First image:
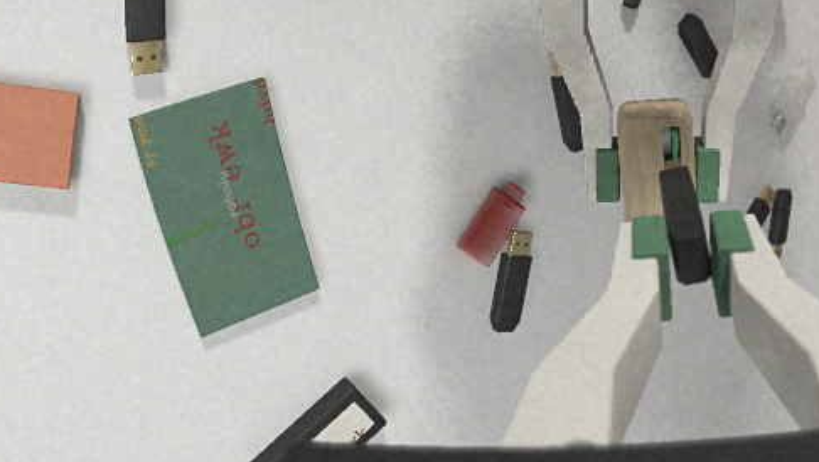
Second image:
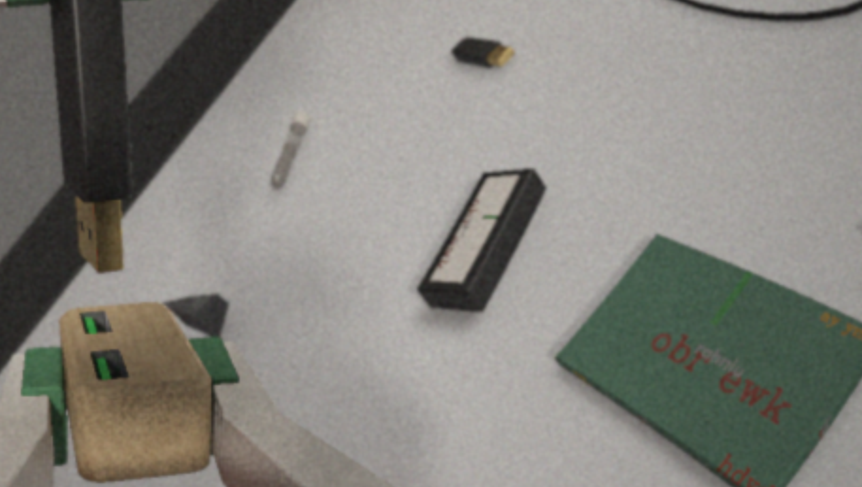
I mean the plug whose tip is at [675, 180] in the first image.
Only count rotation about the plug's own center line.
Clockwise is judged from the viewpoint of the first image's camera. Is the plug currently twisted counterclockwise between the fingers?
Yes
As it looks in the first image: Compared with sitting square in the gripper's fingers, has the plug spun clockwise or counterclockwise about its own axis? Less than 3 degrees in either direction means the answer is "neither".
Counterclockwise
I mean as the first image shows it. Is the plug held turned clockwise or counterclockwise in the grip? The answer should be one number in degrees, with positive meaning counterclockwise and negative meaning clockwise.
8.3
